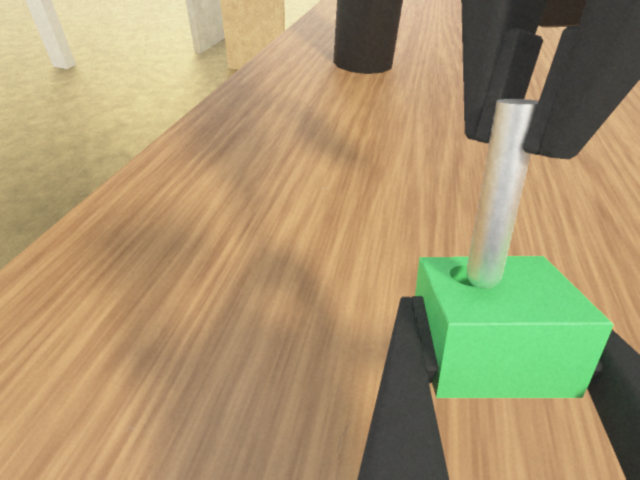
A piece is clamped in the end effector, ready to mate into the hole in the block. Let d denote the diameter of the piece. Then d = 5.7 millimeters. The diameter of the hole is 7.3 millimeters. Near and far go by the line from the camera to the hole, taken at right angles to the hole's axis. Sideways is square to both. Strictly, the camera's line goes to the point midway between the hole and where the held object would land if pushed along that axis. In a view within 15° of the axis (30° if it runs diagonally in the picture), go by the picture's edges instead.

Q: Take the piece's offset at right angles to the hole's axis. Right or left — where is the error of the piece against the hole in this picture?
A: Right
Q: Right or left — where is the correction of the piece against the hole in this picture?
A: Left
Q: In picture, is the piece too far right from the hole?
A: Yes
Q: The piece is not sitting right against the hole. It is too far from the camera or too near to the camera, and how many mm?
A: Too near to the camera, by 4 mm.
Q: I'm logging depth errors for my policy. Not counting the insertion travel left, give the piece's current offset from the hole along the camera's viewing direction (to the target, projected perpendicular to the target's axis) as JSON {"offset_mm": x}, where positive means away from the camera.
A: {"offset_mm": -4}
